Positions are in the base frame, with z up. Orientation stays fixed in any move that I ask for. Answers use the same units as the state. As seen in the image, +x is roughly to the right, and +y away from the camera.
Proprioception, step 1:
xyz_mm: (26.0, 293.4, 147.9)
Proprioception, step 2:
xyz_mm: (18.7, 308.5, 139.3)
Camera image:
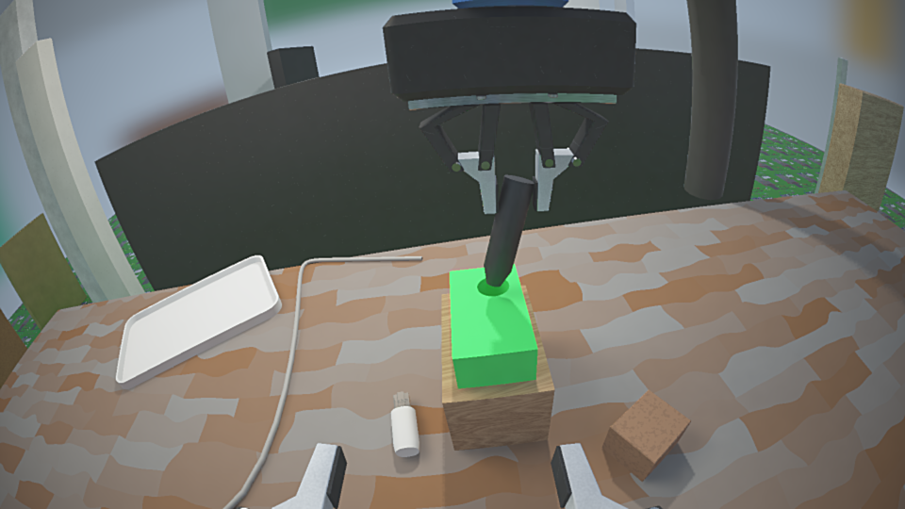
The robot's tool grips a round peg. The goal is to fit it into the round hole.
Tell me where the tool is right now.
(18.7, 308.5, 139.3)

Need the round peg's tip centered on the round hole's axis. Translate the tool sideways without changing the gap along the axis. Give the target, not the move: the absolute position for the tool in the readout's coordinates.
(18.8, 316.3, 139.3)
